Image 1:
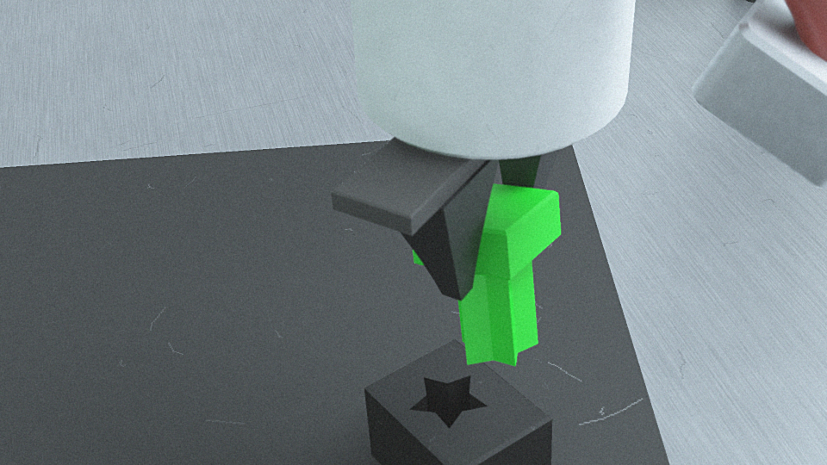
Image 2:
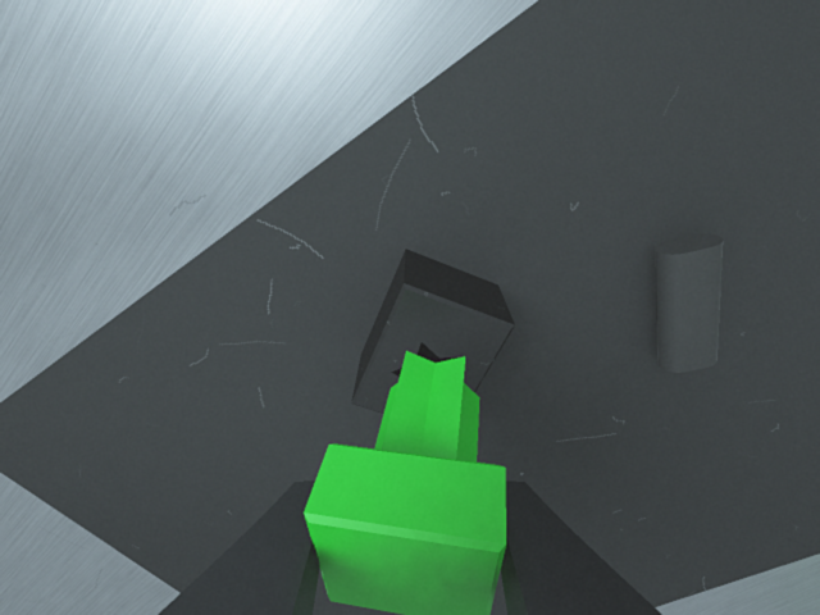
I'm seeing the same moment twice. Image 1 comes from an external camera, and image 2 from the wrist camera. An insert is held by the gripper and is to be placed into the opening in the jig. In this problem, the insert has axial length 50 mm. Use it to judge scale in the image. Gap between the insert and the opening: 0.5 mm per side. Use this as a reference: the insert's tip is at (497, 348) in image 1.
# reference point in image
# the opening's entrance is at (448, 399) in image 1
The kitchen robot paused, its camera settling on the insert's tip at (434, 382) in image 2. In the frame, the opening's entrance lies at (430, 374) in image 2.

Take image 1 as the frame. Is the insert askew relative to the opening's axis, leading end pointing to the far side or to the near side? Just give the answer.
Near side

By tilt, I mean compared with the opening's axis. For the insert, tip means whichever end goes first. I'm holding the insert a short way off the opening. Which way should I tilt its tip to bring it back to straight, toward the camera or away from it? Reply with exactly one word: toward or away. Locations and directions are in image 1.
away

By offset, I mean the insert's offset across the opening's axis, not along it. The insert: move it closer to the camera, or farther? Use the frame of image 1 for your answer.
Farther

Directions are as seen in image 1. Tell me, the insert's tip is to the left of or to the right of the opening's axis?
Right

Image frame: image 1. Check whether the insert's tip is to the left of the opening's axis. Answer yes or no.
No

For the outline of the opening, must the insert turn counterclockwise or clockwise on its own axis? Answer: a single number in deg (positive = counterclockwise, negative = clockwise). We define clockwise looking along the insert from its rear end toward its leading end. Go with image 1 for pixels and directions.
-22

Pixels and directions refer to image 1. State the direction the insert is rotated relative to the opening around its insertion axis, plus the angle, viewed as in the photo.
counterclockwise, 22°

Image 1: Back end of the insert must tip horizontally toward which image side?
Right
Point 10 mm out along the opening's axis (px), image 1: (447, 377)
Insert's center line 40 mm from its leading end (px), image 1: (486, 233)
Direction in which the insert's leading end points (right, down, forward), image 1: [0.11, 0.91, 0.40]
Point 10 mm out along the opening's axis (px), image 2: (431, 392)
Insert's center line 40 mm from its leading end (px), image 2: (411, 527)
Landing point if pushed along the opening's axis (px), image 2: (431, 327)
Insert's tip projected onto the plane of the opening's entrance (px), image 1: (498, 418)

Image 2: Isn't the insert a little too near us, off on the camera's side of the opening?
Yes
